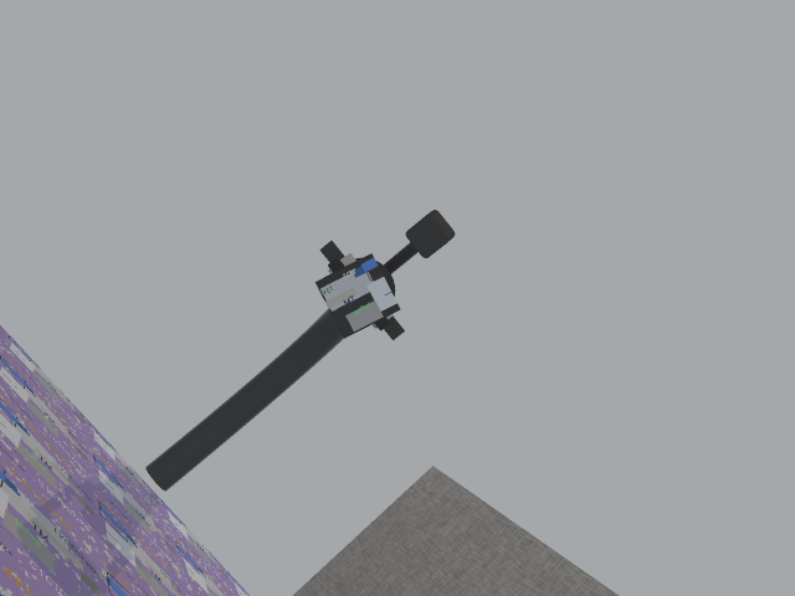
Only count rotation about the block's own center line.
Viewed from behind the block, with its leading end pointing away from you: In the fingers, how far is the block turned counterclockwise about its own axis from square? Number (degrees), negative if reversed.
12
